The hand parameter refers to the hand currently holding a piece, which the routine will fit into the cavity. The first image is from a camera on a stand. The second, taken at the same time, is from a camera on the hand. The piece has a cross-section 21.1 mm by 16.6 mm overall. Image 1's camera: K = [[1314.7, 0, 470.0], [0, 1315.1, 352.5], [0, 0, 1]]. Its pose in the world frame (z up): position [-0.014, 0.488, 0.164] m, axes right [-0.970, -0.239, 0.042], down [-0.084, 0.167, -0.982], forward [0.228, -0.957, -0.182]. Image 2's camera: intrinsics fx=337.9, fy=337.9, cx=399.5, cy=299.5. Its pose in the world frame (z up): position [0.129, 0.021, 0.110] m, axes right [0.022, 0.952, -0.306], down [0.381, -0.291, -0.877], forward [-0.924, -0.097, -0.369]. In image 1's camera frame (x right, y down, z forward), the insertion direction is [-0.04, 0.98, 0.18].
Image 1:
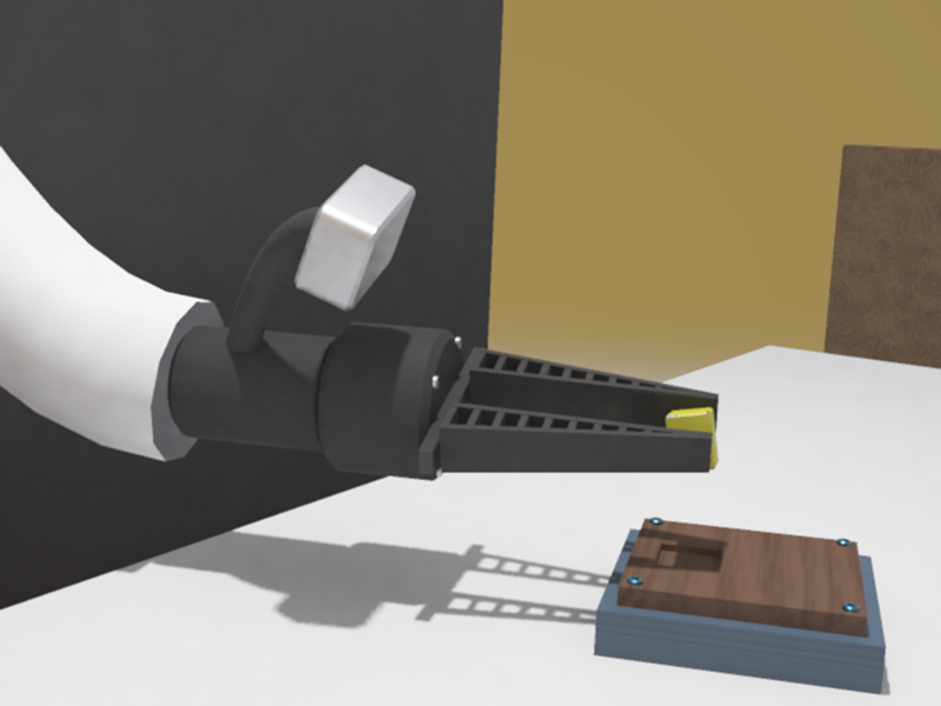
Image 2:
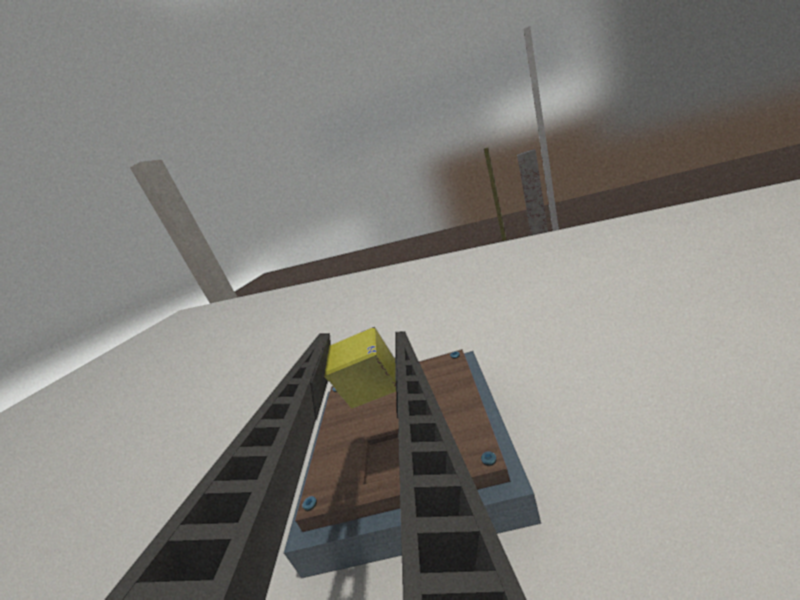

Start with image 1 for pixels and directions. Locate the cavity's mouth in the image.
(688,554)
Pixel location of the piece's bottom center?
(695,468)
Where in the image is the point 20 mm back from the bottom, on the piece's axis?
(690,417)
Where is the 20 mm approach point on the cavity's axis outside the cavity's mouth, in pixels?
(692,506)
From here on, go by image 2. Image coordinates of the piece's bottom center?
(375,385)
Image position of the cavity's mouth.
(394,451)
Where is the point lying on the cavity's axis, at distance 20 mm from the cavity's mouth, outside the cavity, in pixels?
(379,418)
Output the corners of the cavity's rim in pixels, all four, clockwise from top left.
(366,439), (422,424), (427,466), (362,482)
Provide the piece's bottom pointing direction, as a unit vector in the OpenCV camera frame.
[0.41, 0.75, 0.52]
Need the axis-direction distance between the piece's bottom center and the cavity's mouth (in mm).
37 mm
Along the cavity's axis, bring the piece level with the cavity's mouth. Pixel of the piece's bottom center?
(402,448)
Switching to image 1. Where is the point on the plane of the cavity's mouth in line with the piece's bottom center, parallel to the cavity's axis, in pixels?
(688,558)
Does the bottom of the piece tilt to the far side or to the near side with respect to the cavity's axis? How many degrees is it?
Near side, 7.8°
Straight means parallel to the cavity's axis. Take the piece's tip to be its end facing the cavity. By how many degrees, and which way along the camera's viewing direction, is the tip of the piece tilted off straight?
7.8° toward the camera
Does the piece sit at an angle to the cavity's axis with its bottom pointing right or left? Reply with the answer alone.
Right
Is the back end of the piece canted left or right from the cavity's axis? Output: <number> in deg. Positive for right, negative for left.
-10.3
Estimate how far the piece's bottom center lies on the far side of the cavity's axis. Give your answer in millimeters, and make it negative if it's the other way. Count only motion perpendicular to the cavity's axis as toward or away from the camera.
-4
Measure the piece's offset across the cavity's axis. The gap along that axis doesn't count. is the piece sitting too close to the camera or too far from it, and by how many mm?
too close to the camera, 4 mm
